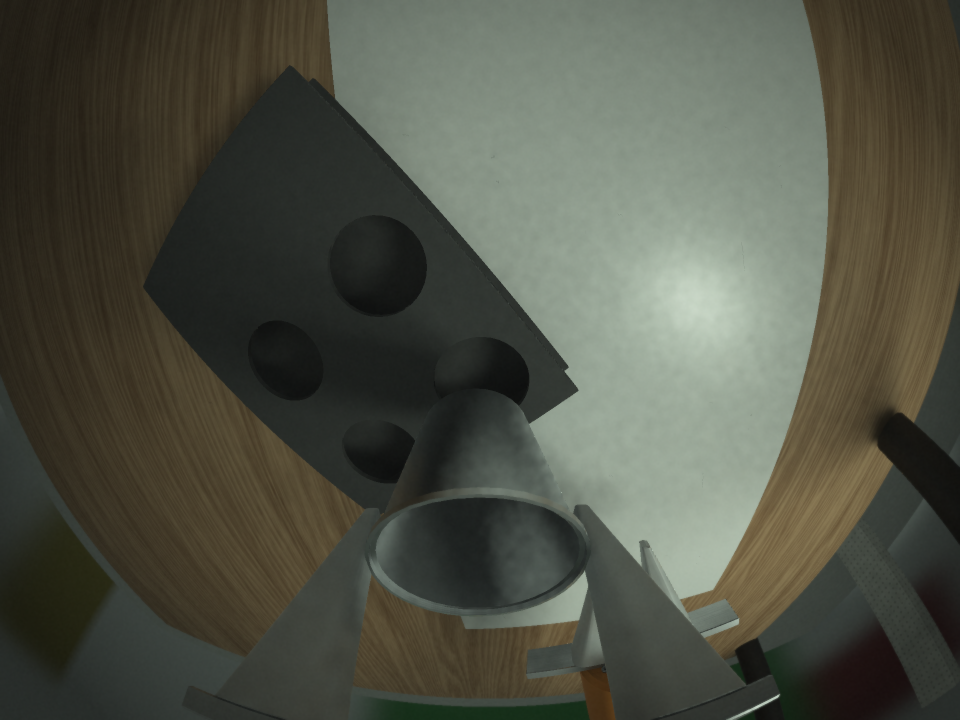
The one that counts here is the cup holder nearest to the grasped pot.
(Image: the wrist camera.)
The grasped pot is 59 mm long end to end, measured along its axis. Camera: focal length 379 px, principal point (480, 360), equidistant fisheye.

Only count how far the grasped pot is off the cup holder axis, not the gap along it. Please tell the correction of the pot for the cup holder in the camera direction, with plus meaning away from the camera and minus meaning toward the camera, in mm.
-6.6 mm
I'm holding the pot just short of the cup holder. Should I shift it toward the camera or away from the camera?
I should shift it toward the camera.
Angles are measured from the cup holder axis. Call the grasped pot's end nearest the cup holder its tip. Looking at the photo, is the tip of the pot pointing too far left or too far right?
It's pointing too far left.
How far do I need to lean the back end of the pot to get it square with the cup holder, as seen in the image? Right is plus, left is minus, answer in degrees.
-2.0°
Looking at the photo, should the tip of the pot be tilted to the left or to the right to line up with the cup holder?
To the right.
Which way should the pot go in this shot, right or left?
It should go right.
